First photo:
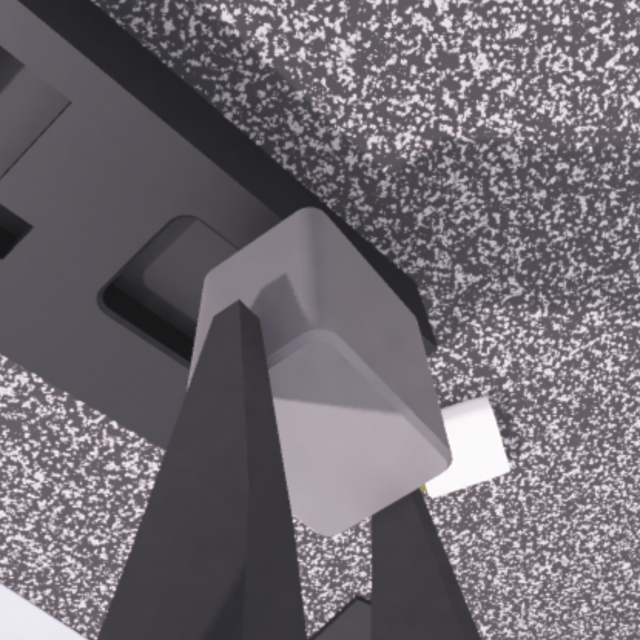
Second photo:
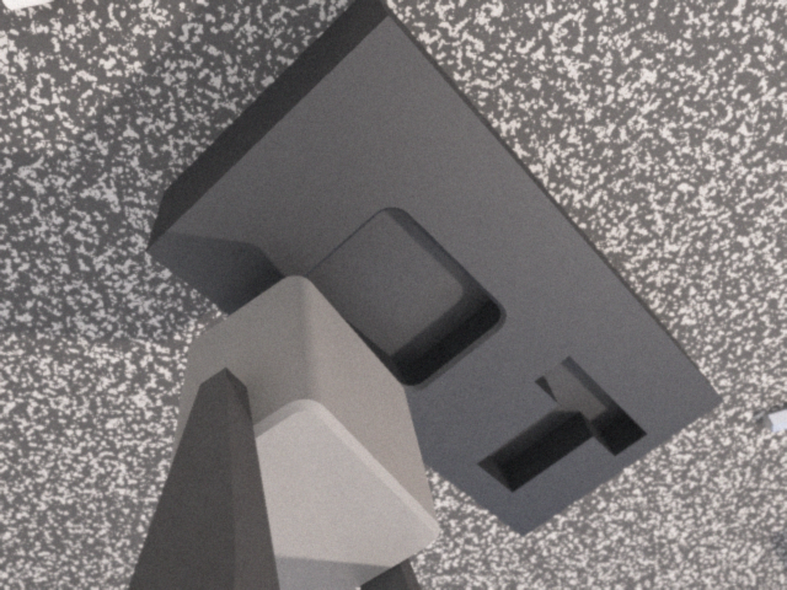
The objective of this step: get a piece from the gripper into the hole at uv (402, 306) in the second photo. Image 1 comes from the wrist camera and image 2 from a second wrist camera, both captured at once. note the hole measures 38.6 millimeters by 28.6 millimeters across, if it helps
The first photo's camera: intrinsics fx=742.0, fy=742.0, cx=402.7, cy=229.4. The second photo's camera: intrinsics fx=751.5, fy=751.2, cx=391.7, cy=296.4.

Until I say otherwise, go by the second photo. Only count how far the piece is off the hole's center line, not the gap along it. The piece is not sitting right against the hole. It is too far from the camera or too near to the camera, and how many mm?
Too far from the camera, by 4.6 mm.
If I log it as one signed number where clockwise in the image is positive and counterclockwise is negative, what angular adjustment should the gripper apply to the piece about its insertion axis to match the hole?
-8°
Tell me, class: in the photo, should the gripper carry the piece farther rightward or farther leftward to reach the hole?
It should carry it farther rightward.
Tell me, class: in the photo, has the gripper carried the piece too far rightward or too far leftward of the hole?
It has carried it too far leftward.
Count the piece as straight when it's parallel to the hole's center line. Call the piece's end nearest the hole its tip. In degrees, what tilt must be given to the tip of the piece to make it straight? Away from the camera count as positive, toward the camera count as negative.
-2°
